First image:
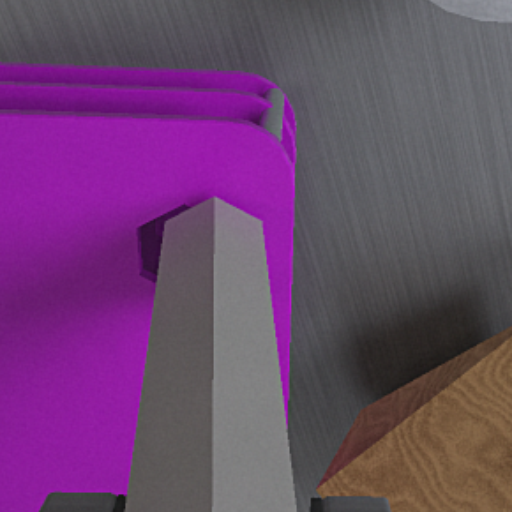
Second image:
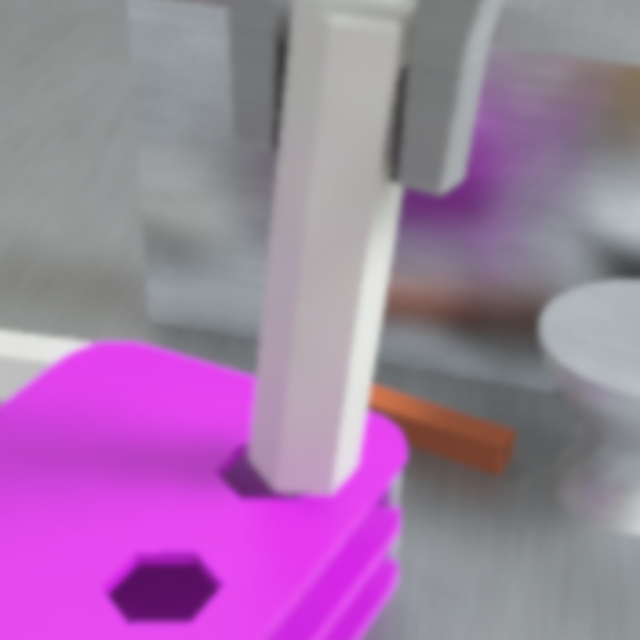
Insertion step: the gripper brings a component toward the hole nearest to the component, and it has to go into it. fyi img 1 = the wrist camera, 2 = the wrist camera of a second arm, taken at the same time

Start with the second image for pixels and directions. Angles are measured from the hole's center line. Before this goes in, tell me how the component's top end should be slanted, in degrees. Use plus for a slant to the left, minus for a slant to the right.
+5.3°
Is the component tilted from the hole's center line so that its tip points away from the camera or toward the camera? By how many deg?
3.0 degrees away
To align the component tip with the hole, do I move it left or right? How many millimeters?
6.5 mm left
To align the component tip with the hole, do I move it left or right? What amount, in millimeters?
6.5 mm left
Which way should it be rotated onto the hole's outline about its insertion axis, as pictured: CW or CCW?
CCW
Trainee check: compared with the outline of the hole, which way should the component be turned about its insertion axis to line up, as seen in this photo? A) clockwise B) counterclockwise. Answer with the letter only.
B
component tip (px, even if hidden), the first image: [213, 242]
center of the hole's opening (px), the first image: [185, 252]
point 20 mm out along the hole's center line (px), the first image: [169, 308]
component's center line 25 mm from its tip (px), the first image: [212, 313]
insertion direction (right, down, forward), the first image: [-0.06, -0.36, 0.93]
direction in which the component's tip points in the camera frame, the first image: [-0.17, -0.36, 0.92]
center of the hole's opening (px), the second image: [269, 470]
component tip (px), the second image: [302, 466]
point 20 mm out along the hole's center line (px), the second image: [268, 387]
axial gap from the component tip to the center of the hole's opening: 1.0 mm
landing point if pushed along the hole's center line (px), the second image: [302, 470]
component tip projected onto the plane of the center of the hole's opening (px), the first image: [214, 240]
